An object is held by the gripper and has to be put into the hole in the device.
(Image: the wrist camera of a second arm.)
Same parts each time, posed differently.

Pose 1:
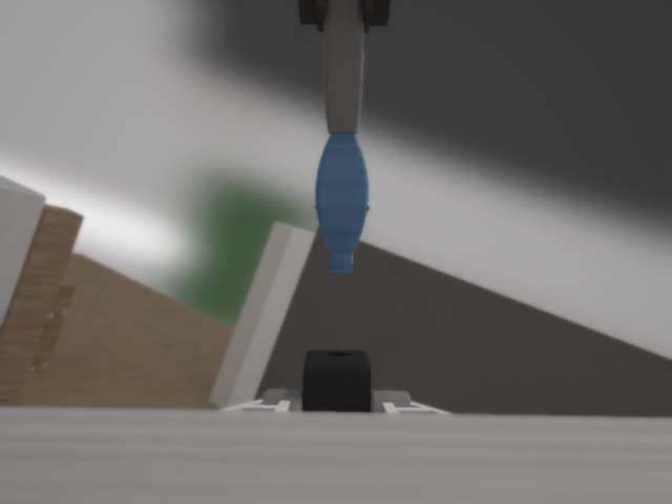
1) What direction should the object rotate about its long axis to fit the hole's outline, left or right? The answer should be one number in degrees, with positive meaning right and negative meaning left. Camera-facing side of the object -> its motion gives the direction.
0
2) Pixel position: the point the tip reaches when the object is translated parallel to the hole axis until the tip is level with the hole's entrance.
(339, 354)
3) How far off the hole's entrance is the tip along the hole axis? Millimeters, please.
20.7 mm

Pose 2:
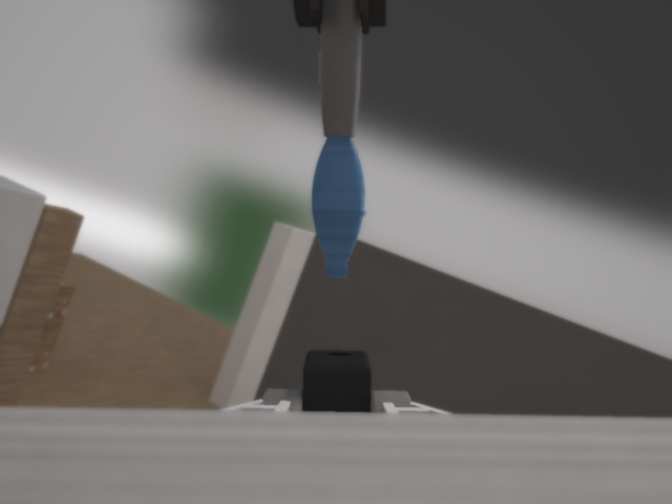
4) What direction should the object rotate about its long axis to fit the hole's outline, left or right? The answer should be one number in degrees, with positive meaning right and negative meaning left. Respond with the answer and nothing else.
19
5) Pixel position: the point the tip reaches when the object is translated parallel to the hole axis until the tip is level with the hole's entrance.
(335, 355)
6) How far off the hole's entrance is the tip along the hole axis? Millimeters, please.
19.6 mm

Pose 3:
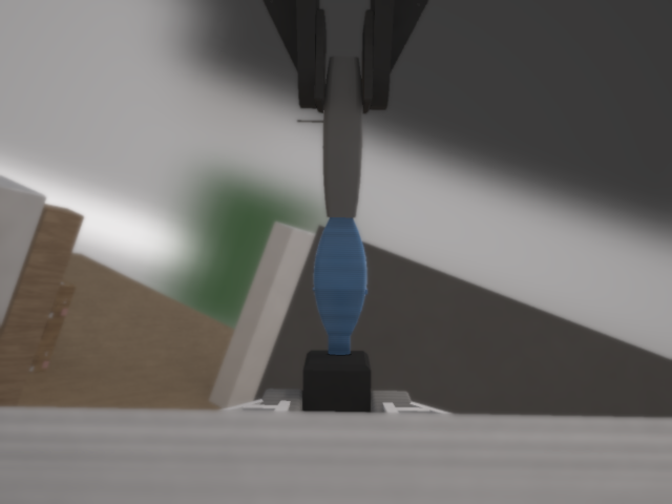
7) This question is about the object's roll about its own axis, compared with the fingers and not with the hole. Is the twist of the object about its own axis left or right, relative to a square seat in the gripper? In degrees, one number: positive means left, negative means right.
0
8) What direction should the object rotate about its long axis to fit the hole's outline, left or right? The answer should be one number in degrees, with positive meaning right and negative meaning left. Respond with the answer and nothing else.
0
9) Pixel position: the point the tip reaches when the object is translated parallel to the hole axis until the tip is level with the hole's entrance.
(338, 354)
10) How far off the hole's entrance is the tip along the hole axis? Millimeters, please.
0.2 mm

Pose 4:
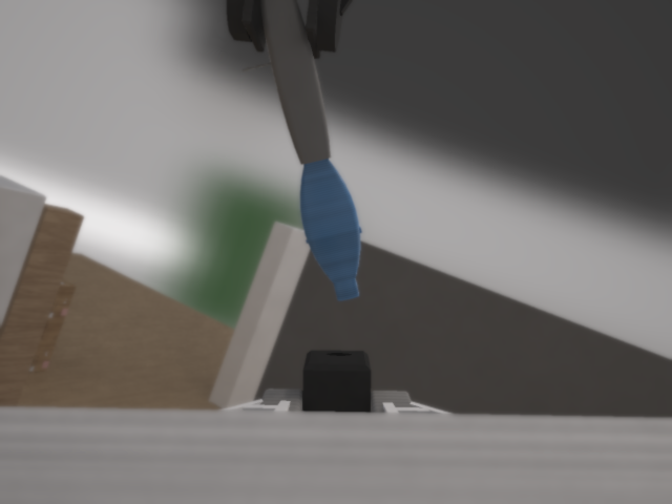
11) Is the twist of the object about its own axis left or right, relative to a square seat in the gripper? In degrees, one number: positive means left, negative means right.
-7
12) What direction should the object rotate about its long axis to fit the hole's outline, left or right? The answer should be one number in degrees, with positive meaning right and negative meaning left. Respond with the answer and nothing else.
-2
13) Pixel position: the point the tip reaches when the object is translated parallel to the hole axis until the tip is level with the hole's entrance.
(347, 357)
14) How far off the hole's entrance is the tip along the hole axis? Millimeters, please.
14.7 mm

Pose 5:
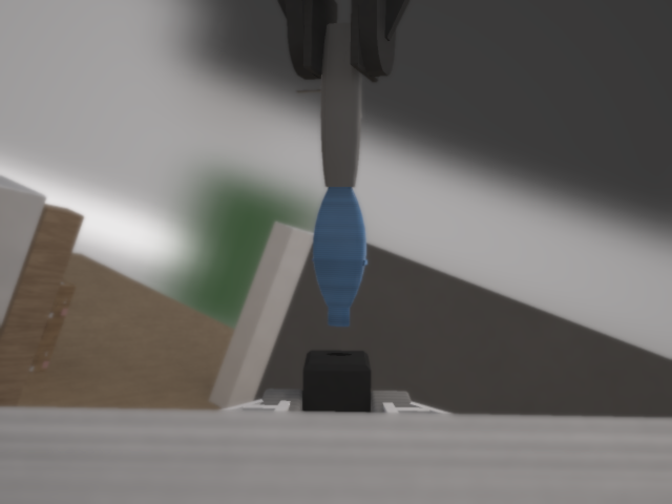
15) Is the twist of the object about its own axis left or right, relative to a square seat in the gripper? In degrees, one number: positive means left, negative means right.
-3
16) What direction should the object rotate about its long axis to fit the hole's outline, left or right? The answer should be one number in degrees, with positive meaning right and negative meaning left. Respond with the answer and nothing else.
15
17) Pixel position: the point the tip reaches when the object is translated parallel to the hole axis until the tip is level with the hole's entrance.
(338, 355)
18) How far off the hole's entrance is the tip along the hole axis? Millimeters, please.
7.6 mm

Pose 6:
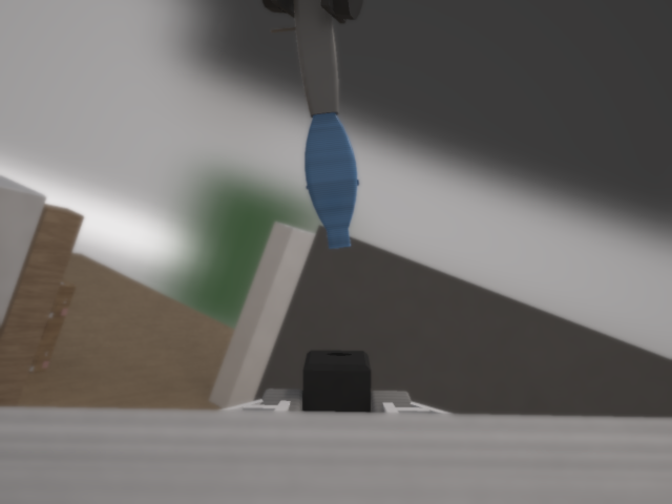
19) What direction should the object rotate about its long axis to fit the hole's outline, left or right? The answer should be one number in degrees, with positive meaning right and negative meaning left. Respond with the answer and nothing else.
-1
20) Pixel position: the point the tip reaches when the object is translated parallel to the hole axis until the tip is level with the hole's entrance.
(337, 352)
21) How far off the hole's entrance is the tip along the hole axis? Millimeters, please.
26.6 mm

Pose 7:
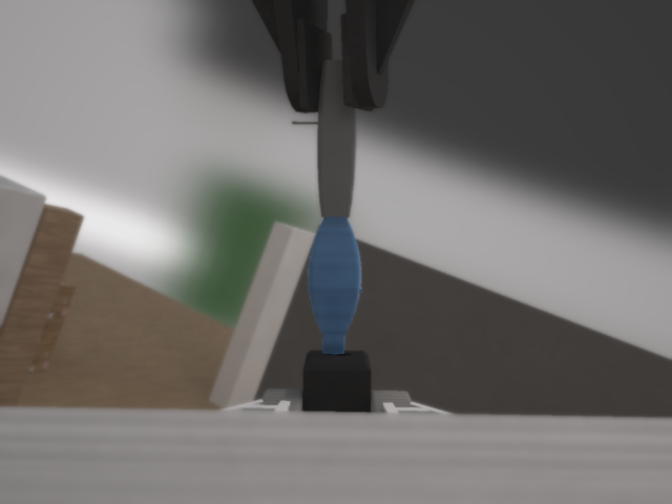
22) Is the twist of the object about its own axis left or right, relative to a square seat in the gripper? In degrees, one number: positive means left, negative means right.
-21
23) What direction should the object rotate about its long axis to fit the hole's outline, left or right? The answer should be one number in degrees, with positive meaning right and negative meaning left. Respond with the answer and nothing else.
-1
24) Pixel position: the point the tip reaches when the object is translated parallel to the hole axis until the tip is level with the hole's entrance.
(333, 354)
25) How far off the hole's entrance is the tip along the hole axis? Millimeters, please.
0.2 mm

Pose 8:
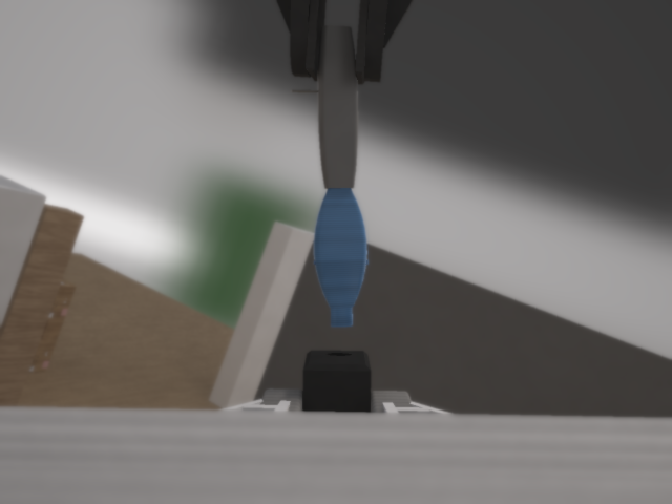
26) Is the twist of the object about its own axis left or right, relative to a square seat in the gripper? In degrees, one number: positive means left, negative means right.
-14
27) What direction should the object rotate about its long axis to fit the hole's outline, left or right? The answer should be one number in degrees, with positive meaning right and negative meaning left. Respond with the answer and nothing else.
-12
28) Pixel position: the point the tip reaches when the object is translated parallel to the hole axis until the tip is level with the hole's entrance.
(341, 355)
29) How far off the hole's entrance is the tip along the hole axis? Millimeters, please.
7.3 mm
